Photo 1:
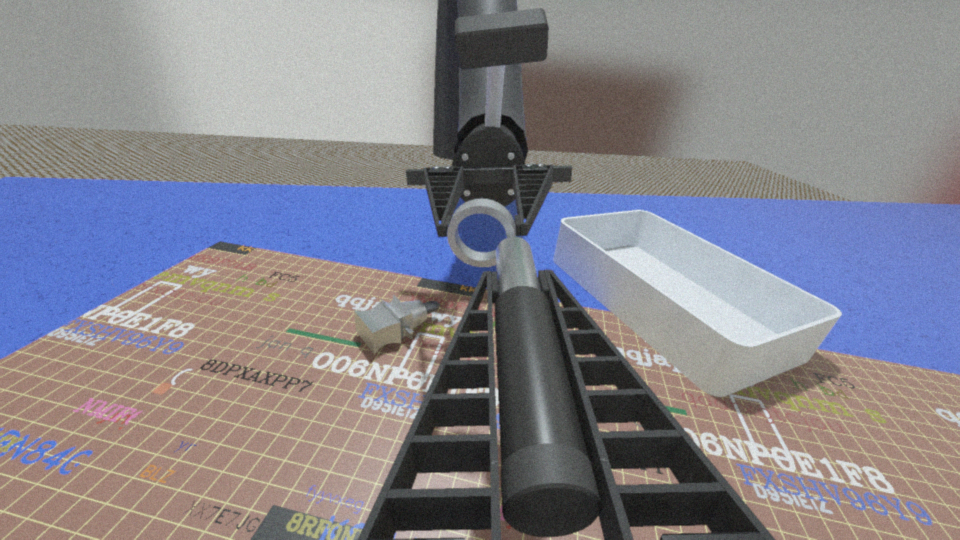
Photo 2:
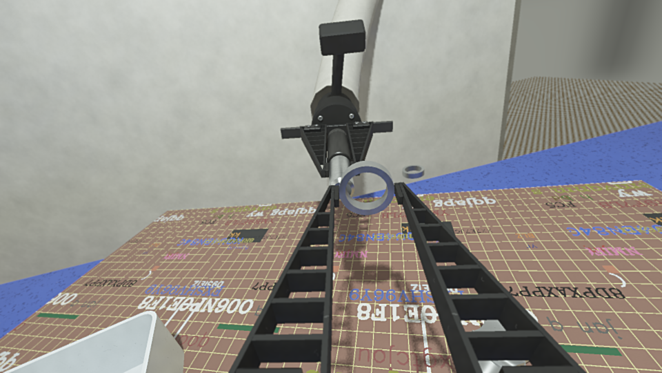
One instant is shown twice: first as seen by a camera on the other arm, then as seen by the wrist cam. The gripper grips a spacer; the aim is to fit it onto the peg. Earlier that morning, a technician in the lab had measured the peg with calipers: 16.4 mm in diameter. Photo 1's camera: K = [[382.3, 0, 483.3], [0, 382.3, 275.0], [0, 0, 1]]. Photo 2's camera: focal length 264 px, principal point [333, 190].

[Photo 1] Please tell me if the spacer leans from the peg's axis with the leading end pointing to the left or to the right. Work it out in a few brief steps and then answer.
Leading end at [480, 237]
10 mm back along its center line: [483, 228]
If it were straight, that would be at [480, 228]
The difference has a component of 2.1 px to the right
At about 2.05 px/mm, that's 2.1 / 2.05 = 1.0 mm
Its tail end leans asin(1.0 / 10) = 6° that way, so its leading end points to the left
Answer: left
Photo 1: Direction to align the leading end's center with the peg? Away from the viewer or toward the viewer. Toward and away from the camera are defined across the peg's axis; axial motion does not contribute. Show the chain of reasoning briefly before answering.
Photo 1: leading end at [480, 237], peg at [513, 251]
Photo 2: leading end at [366, 185], peg at [341, 190]
Let g be the gap along the axis, d the offset away from photo 1's camera, and s the offset to the right in photo 1
s ≈ -14.5 mm
In photo 1 it looks 8.3 mm out along the axis: 0.47 g - 0.88 d - 0.08 s = 8.3
In photo 2 it looks -2.1 mm out along the axis: 0.46 g + 0.88 d - 0.07 s = -2.1
Solving: g = 4.3 mm, d = -5.8 mm
Answer: away
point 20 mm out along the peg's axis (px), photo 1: [510, 232]
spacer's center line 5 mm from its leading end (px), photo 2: [366, 189]
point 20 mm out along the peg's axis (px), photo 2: [343, 207]
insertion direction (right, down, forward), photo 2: [-0.01, -0.46, 0.89]
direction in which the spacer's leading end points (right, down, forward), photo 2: [0.09, -0.46, 0.88]
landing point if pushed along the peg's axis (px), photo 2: [365, 182]
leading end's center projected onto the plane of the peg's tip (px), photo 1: [480, 242]
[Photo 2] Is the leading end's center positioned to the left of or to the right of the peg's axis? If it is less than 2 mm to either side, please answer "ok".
right
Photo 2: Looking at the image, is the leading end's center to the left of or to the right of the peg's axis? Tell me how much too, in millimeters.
15.3 mm right
